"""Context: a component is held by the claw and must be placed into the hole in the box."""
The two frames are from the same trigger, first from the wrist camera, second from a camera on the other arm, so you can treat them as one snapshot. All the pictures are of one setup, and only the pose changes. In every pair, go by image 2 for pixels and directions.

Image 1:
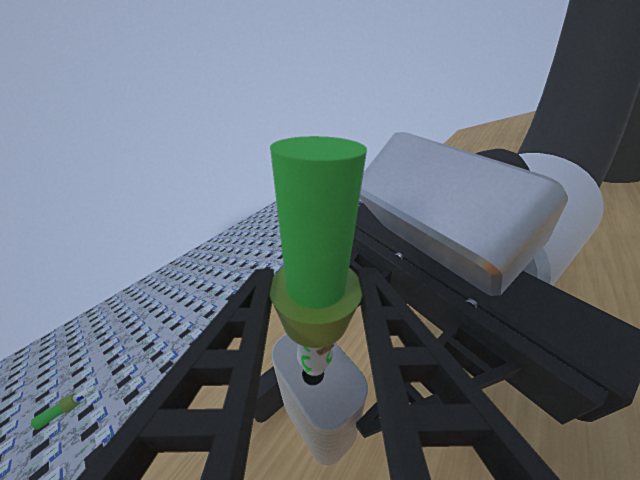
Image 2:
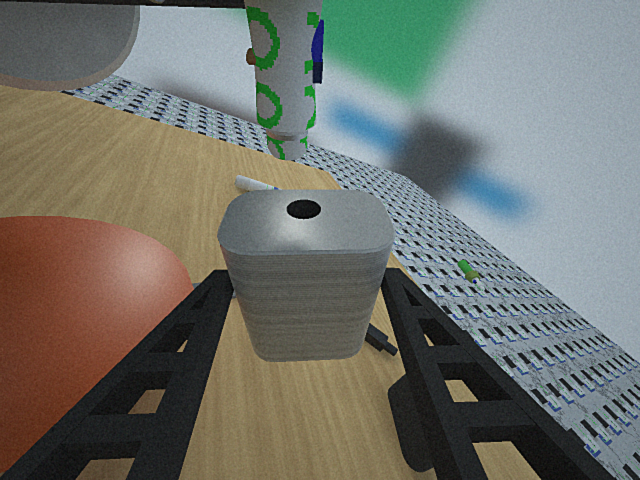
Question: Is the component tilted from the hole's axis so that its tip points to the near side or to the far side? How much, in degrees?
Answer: 4 degrees to the far side
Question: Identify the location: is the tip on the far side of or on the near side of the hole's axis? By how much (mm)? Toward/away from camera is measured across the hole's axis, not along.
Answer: 1.1 mm to the far side
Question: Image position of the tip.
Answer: [287, 152]

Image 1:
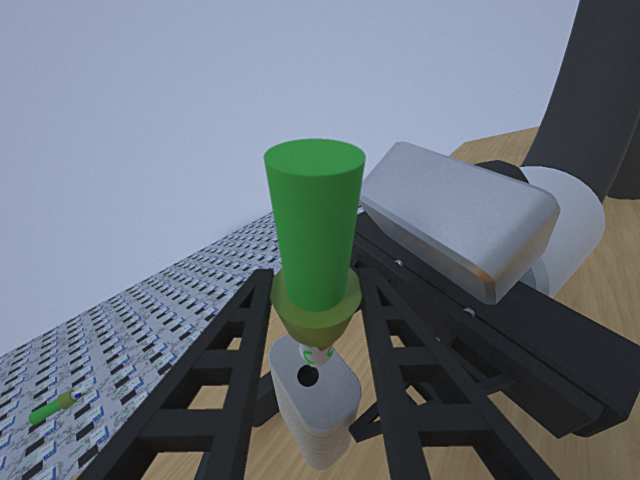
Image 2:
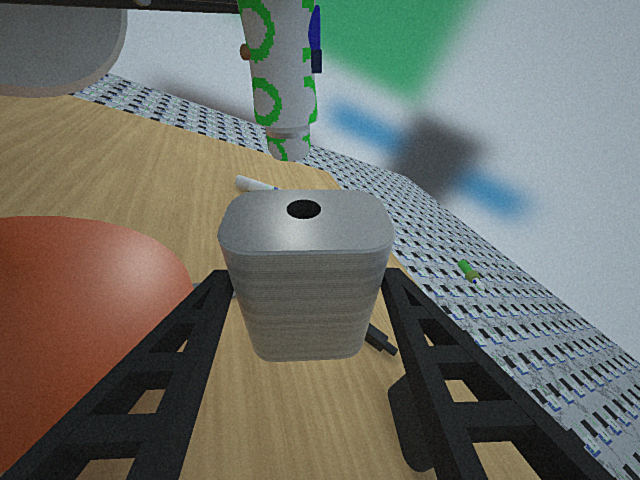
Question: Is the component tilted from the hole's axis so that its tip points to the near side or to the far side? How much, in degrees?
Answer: 2 degrees to the near side
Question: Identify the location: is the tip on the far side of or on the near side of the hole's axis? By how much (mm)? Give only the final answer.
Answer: 1.8 mm to the near side
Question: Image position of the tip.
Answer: [290, 154]

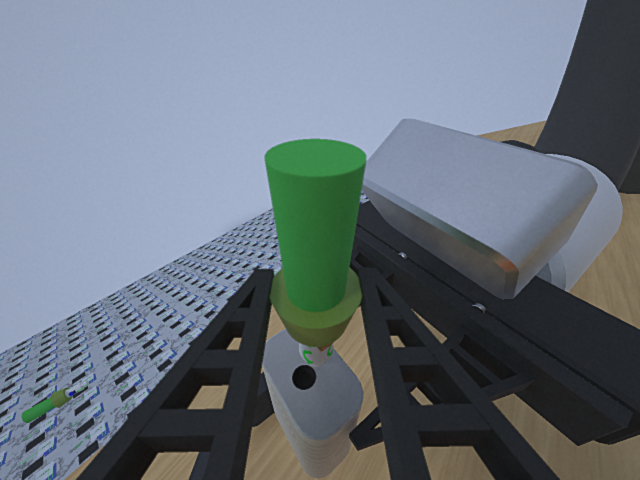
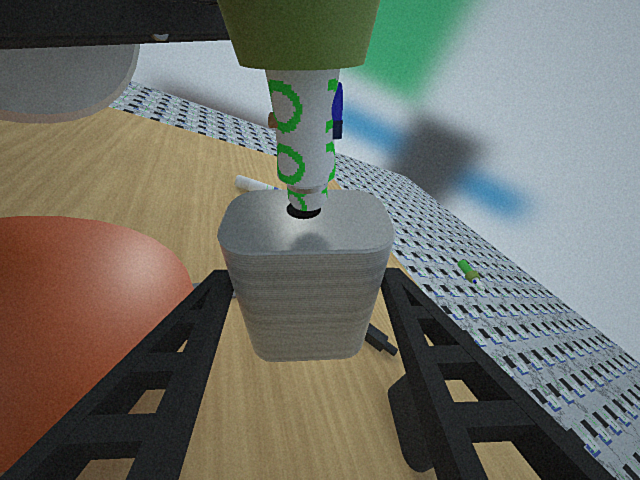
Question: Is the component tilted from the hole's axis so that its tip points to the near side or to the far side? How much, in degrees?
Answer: 1 degree to the near side
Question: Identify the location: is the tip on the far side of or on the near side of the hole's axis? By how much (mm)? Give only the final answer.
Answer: 4.6 mm to the near side
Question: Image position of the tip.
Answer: [308, 201]

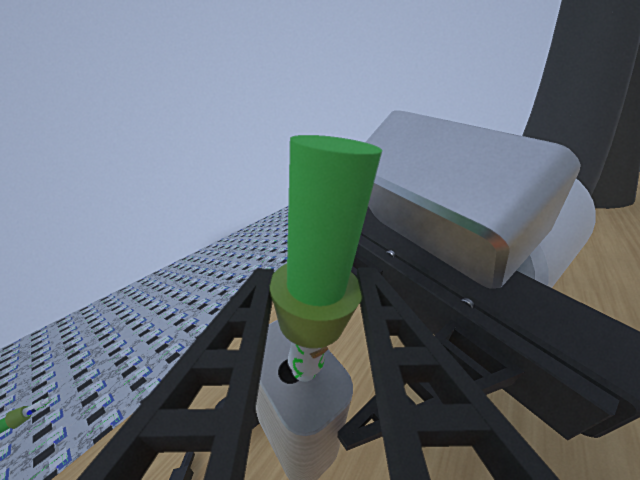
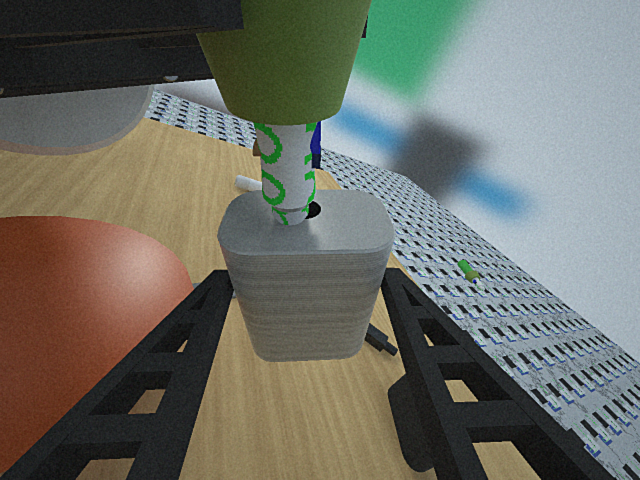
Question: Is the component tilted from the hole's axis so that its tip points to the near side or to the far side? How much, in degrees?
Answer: 5 degrees to the far side
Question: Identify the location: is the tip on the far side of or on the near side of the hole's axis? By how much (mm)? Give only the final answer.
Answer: 2.6 mm to the near side
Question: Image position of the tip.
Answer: [290, 215]

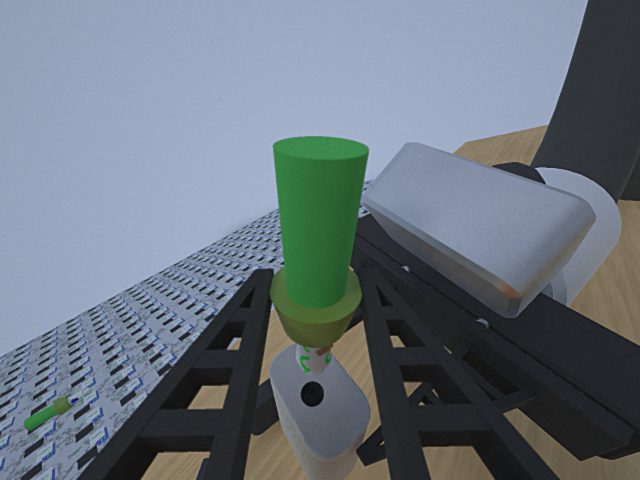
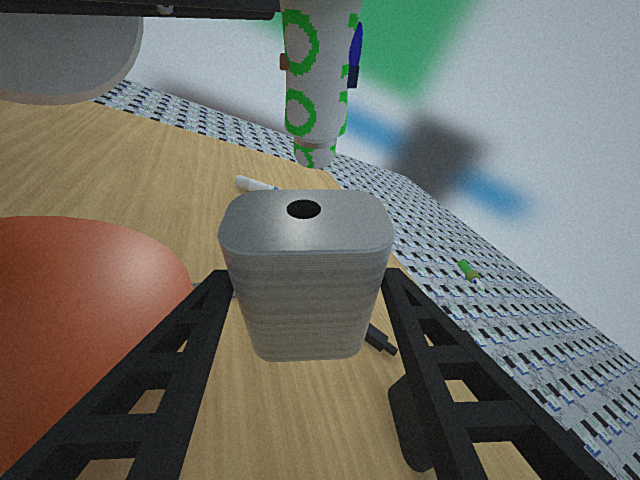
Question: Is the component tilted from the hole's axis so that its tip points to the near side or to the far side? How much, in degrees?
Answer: 3 degrees to the far side
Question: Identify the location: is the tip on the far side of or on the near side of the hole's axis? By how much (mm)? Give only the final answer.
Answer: 1.7 mm to the near side
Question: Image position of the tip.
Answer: [314, 160]

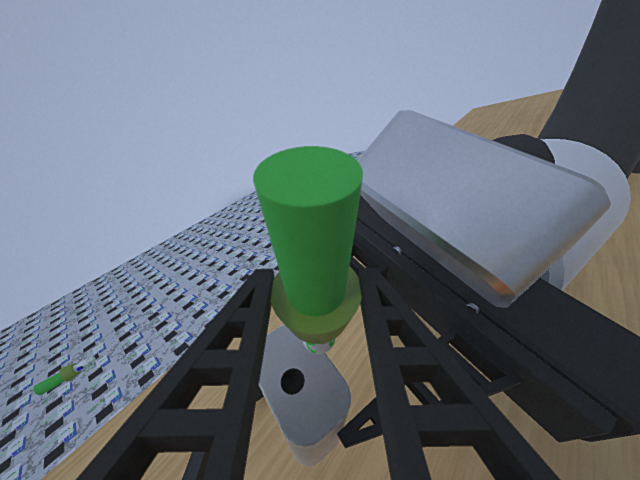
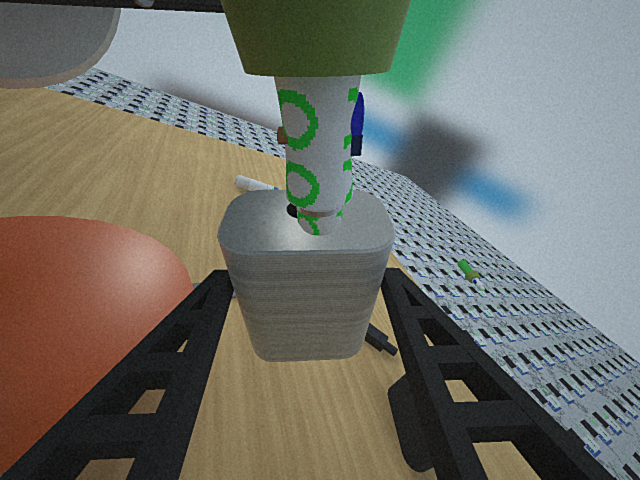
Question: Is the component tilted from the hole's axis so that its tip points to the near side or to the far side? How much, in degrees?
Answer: 4 degrees to the near side
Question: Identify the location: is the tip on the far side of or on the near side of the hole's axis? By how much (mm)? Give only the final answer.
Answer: 10.9 mm to the near side
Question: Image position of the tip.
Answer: [319, 224]
